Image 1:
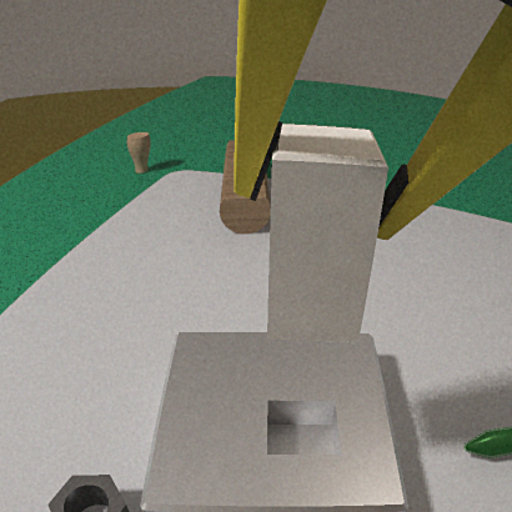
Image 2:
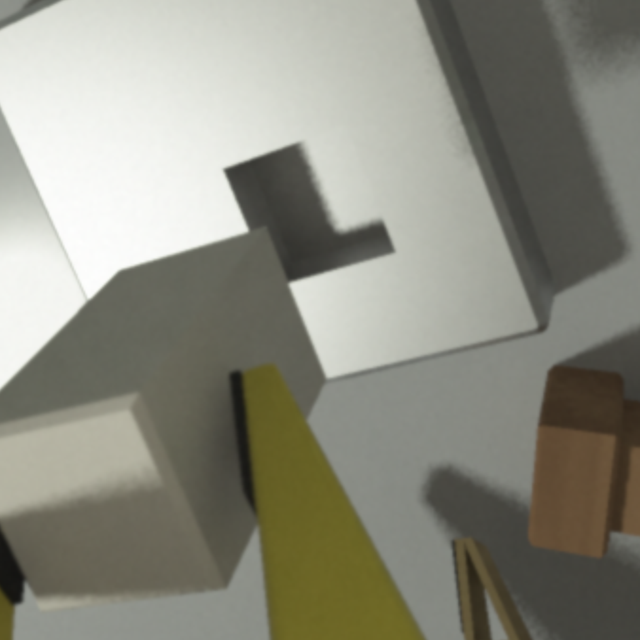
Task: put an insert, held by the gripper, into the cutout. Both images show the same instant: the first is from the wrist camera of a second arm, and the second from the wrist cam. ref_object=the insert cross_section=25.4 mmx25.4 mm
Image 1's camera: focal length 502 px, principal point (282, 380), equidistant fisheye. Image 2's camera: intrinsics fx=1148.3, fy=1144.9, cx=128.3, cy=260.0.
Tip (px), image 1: (311, 315)
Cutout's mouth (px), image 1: (302, 426)
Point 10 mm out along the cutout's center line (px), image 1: (304, 408)
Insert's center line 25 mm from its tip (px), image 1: (318, 242)
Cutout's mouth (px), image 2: (307, 209)
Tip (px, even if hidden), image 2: (223, 319)
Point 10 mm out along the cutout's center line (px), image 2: (293, 226)
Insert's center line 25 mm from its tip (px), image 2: (168, 396)
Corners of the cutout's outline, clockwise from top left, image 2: (222, 168), (345, 125), (396, 252), (272, 287)
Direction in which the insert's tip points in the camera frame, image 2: [0.36, -0.37, 0.85]
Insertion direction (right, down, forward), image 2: [0.39, -0.35, 0.85]
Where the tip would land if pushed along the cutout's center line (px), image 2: (309, 214)
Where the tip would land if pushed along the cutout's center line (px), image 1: (302, 428)
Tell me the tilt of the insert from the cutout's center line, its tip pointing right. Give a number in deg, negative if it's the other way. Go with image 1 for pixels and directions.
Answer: -1
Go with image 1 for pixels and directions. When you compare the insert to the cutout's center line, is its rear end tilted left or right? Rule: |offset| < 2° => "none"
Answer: none
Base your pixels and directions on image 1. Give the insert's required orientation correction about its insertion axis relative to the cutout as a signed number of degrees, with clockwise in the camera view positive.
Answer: -2°
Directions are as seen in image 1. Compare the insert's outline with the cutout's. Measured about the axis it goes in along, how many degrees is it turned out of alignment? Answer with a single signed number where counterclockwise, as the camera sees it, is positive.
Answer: -2 degrees
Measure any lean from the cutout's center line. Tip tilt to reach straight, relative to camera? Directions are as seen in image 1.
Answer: 2° toward the camera.
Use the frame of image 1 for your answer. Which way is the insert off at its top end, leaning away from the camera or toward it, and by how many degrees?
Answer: Toward the camera, 2°
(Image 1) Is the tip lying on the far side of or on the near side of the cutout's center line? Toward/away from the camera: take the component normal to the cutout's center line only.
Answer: Near side
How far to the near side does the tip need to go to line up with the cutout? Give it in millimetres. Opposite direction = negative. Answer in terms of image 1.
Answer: -0.9
